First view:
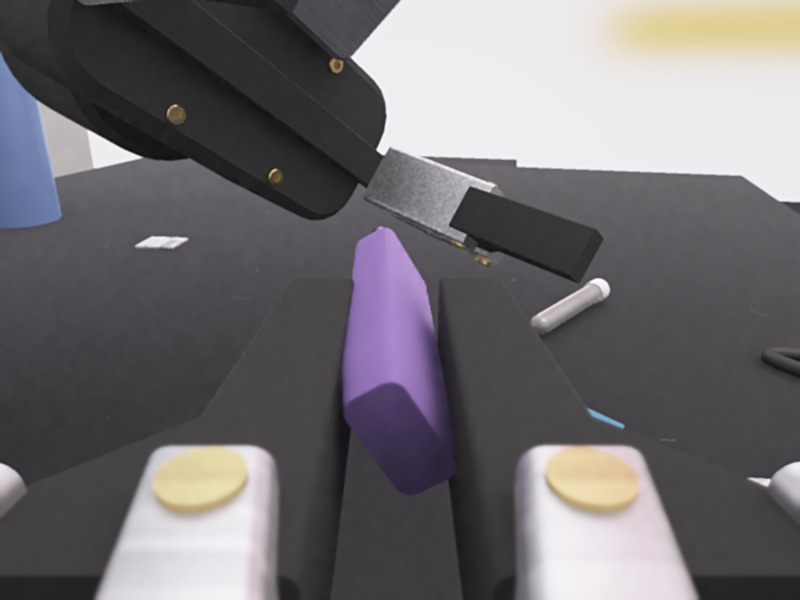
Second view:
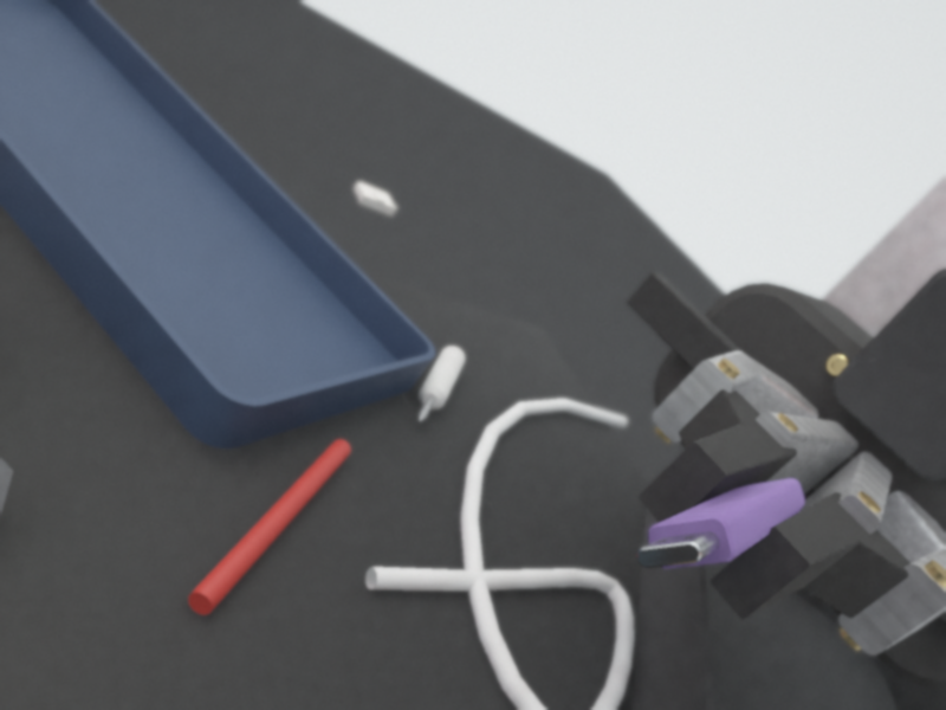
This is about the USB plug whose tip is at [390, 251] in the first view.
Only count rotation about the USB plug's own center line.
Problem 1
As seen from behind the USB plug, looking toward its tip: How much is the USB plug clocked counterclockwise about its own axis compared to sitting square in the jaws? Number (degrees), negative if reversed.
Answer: +31

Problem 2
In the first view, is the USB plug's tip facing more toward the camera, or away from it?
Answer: away

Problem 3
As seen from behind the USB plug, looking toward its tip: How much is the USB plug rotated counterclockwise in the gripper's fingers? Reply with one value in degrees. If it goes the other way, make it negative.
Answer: +31
